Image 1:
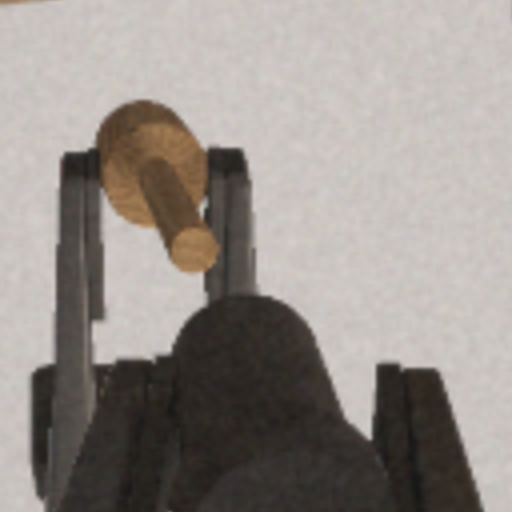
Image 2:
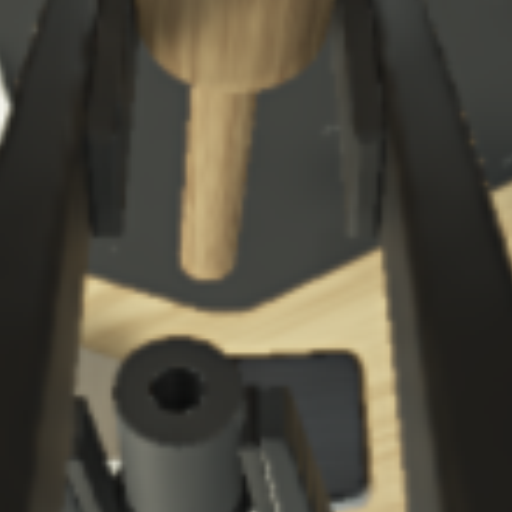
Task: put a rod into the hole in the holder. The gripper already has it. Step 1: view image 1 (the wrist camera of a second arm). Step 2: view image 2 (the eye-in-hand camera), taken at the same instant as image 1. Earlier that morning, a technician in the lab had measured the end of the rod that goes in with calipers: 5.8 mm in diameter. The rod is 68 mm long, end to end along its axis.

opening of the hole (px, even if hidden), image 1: [244, 361]
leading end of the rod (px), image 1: [193, 250]
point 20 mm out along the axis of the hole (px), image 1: [226, 289]
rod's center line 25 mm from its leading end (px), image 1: [170, 204]
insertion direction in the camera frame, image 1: [0.12, 0.30, -0.95]
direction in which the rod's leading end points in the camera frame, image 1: [0.18, 0.21, -0.96]
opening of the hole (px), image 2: [178, 388]
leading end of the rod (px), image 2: [207, 257]
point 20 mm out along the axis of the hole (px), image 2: [172, 301]
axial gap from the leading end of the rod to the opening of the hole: 22.7 mm
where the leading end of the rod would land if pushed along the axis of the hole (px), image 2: [210, 359]
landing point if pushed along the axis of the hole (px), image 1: [208, 327]
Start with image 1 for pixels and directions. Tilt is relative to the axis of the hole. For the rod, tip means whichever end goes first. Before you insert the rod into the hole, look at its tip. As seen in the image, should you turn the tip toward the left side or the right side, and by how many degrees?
The left side, 4 degrees
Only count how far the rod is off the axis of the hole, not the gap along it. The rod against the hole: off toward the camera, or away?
toward the camera
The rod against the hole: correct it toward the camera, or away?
away
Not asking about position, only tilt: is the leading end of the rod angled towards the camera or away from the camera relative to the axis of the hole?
towards
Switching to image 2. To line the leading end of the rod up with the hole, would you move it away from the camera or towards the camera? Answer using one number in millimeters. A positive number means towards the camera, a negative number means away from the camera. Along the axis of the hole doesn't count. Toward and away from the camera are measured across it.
3.7
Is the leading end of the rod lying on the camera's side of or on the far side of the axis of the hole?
far side
